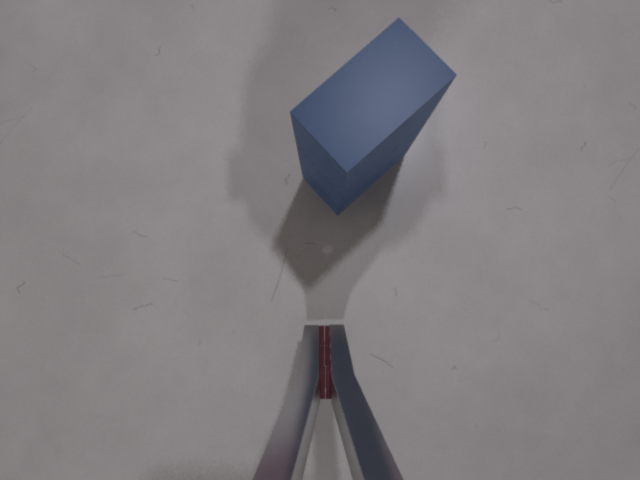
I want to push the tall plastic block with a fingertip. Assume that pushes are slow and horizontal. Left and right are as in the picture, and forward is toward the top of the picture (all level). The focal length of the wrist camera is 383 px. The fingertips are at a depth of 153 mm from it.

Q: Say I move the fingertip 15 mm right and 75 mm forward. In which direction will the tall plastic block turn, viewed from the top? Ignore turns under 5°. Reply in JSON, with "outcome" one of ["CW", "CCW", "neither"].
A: {"outcome": "CW"}
